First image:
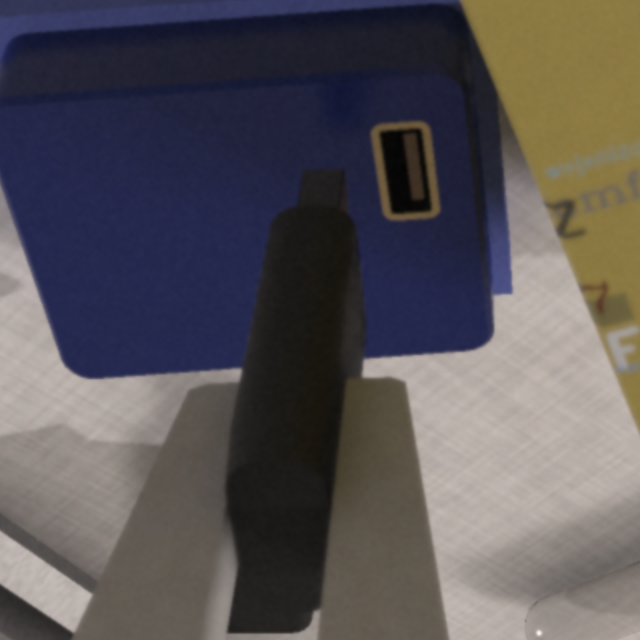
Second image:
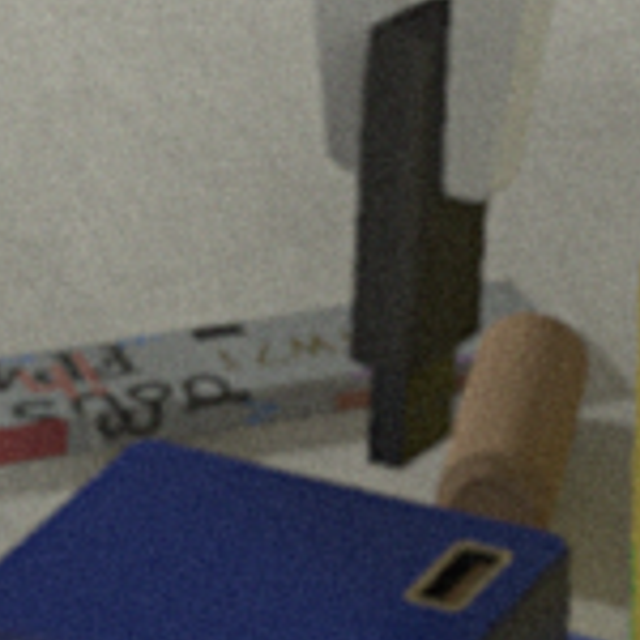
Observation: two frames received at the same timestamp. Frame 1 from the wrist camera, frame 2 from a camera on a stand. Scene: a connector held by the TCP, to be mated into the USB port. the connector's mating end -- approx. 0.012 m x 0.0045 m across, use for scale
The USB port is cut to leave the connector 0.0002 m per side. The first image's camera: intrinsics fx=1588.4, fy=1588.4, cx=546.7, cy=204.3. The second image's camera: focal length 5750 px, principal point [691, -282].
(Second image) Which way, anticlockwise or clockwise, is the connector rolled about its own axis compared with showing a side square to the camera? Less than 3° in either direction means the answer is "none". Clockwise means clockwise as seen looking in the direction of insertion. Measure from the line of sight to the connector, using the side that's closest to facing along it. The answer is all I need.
clockwise

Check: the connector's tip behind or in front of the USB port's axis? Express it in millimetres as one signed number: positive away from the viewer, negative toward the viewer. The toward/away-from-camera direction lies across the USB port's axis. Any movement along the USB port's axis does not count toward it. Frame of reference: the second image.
+6.8

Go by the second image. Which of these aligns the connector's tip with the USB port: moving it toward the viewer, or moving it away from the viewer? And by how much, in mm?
toward, 6.8 mm

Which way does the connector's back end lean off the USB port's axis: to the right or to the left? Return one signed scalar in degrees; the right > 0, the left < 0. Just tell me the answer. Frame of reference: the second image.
+2

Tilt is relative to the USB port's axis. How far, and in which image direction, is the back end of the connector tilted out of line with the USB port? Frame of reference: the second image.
2° to the right

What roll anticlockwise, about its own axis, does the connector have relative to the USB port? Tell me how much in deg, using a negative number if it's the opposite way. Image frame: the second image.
-2

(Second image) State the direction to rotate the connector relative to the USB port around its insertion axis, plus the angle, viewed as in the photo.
counterclockwise, 2°

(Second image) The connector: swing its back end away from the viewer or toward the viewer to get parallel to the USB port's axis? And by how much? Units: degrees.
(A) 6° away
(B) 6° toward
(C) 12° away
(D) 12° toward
B

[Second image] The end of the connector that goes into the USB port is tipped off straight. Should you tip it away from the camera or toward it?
away
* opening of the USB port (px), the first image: [406, 171]
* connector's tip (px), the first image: [328, 214]
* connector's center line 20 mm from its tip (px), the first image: [312, 326]
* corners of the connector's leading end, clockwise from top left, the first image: [302, 168], [344, 167], [353, 259], [313, 260]
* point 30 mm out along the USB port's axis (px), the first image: [401, 353]
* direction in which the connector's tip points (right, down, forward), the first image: [-0.04, -0.55, 0.84]
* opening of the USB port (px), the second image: [459, 576]
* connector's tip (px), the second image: [409, 450]
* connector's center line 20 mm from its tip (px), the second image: [418, 276]
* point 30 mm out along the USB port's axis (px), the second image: [462, 324]
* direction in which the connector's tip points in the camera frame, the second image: [-0.06, 0.97, 0.25]
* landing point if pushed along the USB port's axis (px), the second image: [408, 545]
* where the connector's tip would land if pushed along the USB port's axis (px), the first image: [334, 151]
